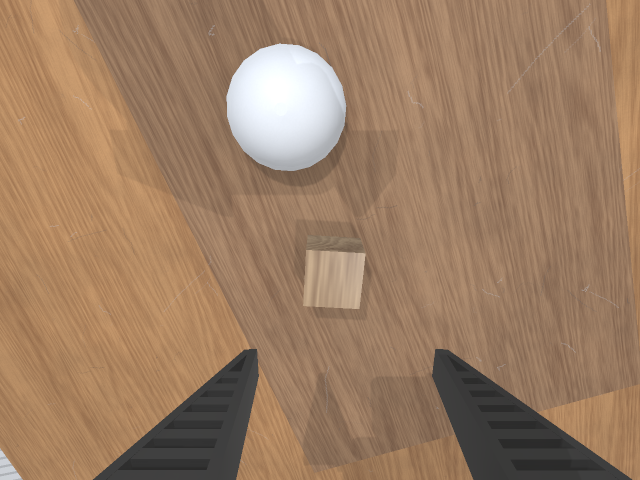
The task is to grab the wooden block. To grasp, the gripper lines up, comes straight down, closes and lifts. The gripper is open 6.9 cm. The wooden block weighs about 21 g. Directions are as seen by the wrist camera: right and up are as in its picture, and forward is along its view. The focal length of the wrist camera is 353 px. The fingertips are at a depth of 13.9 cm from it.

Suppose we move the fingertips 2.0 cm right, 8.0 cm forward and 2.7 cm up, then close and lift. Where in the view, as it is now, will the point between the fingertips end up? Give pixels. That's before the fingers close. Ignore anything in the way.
(368, 273)

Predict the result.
A finger hits the wooden block on the way in.

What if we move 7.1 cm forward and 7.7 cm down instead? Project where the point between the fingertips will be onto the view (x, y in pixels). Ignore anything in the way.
(337, 451)
